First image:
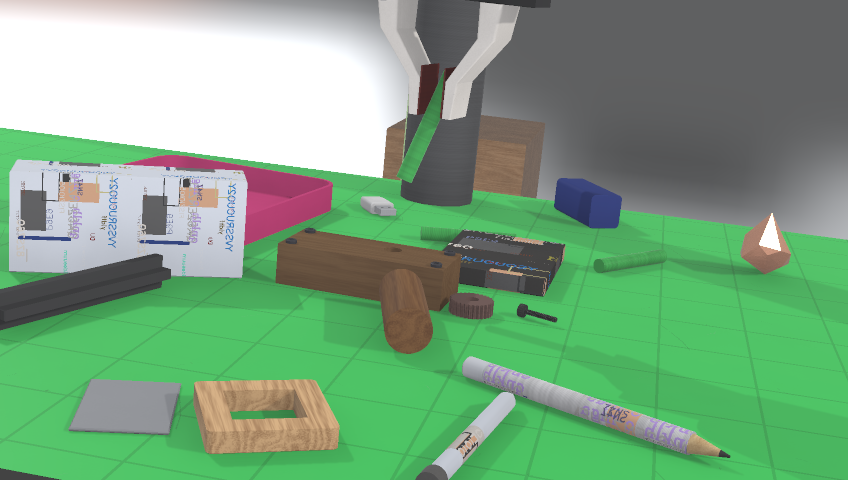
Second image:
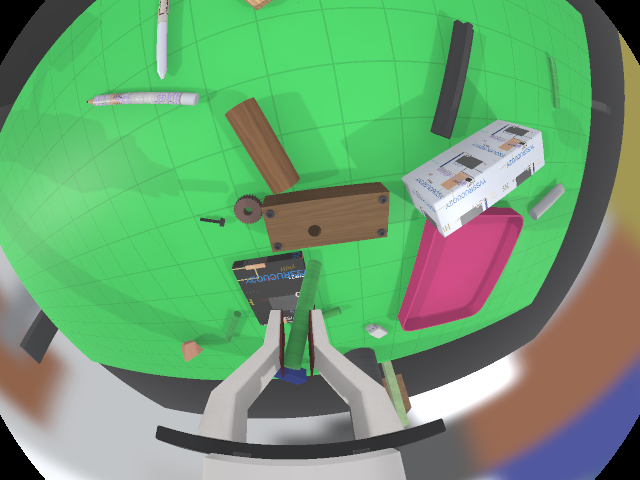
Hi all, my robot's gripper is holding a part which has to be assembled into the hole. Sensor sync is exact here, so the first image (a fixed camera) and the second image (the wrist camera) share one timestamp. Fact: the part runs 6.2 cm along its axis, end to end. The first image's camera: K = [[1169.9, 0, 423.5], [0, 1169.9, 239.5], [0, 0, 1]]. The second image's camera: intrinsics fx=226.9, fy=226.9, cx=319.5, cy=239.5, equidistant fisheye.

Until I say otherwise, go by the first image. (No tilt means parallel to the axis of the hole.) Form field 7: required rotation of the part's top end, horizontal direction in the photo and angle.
Left, 19°

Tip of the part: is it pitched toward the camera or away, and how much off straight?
Toward, 9°

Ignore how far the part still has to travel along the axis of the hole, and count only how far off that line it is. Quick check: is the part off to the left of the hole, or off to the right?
It's off to the right.

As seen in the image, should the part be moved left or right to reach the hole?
Left

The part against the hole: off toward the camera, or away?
toward the camera

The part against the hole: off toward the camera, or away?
toward the camera

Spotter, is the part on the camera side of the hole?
Yes
